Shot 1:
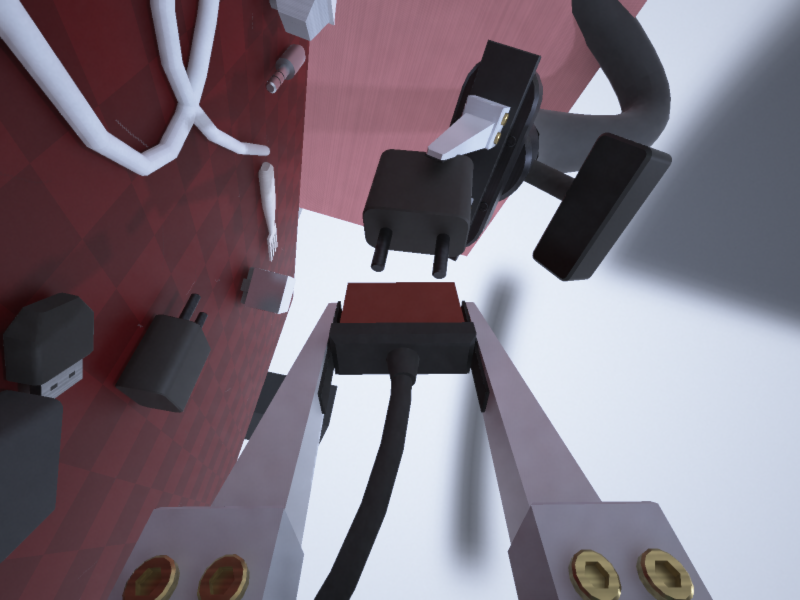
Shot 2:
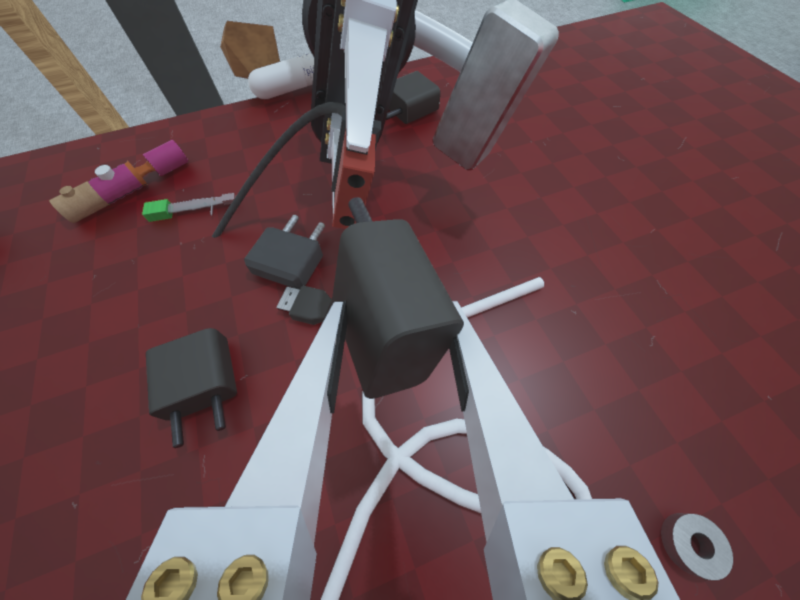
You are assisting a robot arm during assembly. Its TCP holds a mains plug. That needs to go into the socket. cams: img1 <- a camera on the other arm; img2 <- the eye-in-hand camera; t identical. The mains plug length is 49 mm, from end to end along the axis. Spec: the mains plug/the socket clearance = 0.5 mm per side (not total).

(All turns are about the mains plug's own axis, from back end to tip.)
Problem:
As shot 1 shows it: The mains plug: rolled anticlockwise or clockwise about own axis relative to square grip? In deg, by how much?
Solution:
13° anticlockwise
